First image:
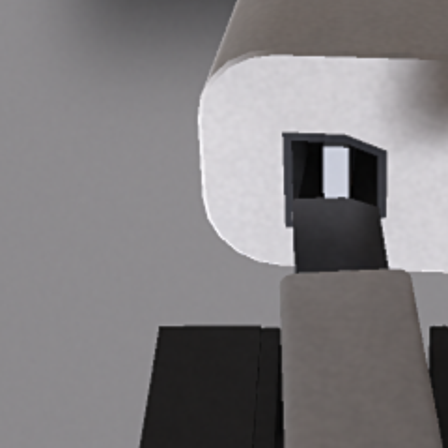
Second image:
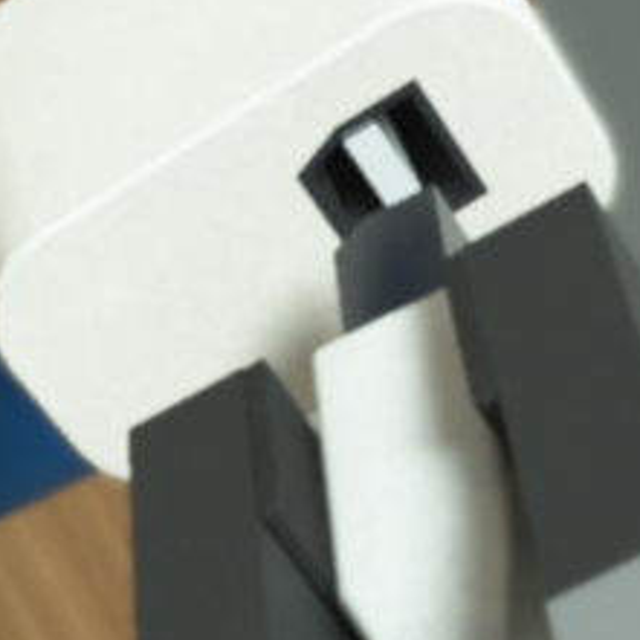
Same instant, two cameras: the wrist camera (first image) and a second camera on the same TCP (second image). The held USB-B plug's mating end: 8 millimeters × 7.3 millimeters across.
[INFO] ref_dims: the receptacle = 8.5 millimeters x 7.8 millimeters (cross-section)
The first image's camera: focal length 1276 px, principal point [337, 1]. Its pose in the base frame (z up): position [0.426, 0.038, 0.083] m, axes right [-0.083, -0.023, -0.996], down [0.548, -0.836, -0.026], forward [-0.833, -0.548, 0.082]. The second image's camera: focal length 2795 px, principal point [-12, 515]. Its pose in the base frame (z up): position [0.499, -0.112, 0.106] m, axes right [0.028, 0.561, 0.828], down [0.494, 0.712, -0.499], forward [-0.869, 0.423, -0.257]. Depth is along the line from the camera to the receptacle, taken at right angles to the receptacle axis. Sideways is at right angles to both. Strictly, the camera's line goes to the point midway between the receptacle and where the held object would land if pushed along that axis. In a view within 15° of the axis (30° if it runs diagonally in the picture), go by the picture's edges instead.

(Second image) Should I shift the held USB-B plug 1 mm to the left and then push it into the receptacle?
No. That move goes the wrong way. Tilt the held USB-B plug's tail end 8° to the right, pivoting on its tip. Shift the held USB-B plug 1 mm to the right. Then push it straight in.
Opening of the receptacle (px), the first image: [335, 182]
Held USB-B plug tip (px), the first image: [336, 235]
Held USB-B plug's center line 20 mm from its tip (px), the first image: [353, 401]
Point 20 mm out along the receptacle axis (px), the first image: [312, 323]
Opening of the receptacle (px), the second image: [387, 175]
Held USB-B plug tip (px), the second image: [408, 255]
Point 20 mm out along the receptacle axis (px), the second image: [468, 354]
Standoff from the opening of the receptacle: 8 mm
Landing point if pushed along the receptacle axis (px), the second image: [376, 183]
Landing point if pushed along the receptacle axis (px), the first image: [344, 181]
